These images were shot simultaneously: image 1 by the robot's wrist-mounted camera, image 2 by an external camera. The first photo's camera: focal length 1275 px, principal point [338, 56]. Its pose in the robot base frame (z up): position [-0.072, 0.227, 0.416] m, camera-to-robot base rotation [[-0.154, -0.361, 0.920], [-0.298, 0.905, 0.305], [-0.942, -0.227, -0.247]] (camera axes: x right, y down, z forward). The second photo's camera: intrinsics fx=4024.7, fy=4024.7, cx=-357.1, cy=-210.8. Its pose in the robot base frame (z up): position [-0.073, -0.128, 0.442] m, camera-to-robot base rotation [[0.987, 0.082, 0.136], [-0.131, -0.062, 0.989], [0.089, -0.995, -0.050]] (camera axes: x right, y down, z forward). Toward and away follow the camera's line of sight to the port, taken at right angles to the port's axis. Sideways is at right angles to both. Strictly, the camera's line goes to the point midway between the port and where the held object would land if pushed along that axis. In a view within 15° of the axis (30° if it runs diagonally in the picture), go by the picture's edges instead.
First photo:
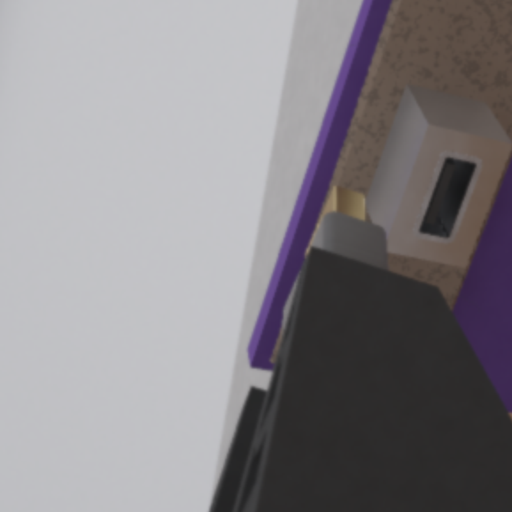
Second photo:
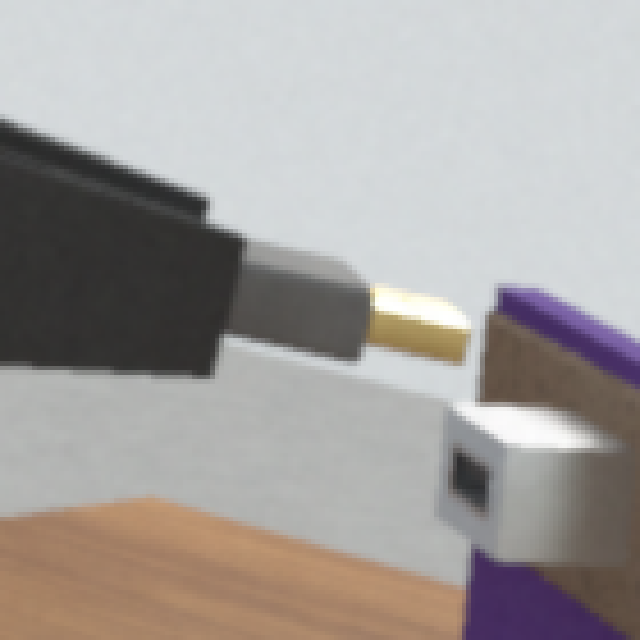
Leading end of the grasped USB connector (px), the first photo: [334, 224]
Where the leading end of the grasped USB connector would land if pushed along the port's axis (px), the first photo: [333, 221]

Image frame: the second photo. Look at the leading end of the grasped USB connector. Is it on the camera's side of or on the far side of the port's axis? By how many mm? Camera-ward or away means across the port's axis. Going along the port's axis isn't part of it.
Far side, 4.3 mm
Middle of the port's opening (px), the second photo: [470, 480]
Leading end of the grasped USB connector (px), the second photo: [454, 335]
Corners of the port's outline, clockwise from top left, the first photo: [445, 156], [477, 163], [448, 238], [417, 232]

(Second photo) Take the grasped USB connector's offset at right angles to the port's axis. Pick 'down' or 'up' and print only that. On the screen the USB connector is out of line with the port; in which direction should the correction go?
down
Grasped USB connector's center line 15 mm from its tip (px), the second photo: [326, 306]
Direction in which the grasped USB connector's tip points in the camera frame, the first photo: [0.00, -0.39, 0.92]

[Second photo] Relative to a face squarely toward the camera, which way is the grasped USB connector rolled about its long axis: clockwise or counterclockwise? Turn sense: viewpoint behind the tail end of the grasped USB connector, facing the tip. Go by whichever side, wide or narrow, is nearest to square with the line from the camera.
Clockwise
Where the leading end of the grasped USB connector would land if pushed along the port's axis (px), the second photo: [462, 335]
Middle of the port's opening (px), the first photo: [447, 198]
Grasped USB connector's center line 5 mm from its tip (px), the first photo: [334, 243]

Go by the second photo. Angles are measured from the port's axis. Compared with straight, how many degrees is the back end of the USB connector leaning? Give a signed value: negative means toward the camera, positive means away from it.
+2°

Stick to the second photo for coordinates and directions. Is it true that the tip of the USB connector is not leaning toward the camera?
No
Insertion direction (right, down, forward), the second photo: [0.99, 0.08, 0.14]

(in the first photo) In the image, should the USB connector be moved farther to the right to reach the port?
Yes
